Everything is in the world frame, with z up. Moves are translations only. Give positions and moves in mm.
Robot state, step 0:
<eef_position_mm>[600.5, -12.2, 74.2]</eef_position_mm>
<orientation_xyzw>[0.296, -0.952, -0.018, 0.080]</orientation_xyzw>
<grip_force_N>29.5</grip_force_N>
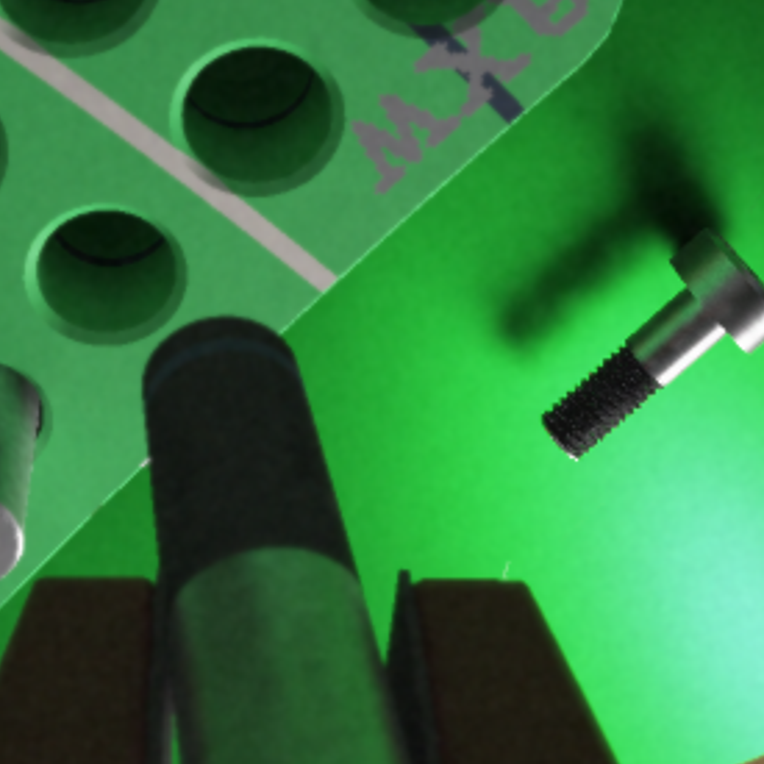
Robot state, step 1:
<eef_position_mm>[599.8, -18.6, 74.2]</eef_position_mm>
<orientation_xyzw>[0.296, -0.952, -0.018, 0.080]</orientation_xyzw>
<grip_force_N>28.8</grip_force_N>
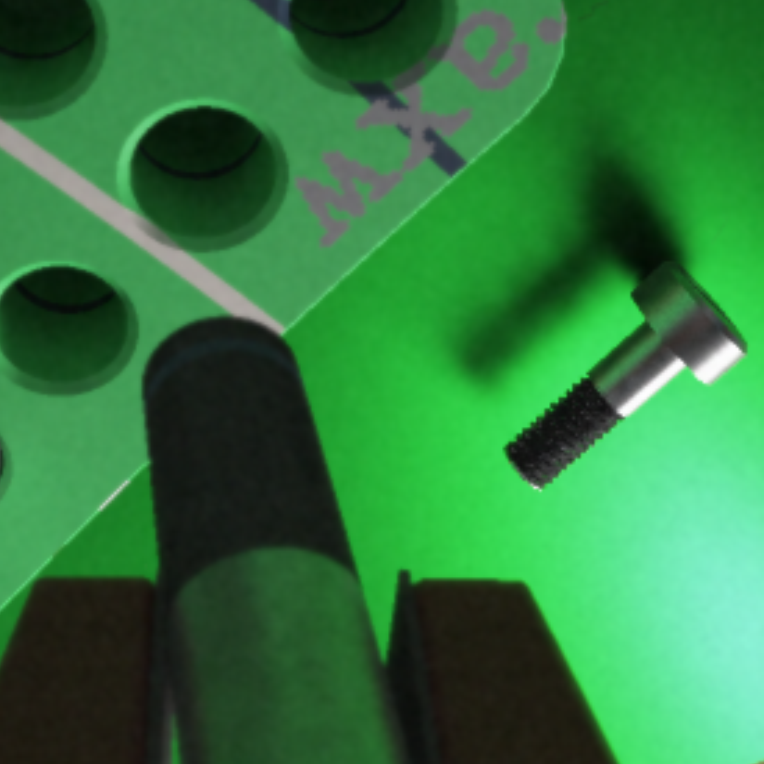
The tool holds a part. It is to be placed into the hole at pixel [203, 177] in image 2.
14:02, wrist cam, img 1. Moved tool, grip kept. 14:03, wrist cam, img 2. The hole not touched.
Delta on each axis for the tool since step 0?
[-0.7, -6.4, 0.0]

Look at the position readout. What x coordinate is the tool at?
599.8

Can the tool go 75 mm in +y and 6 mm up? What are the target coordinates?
[599.8, 56.4, 80.2]
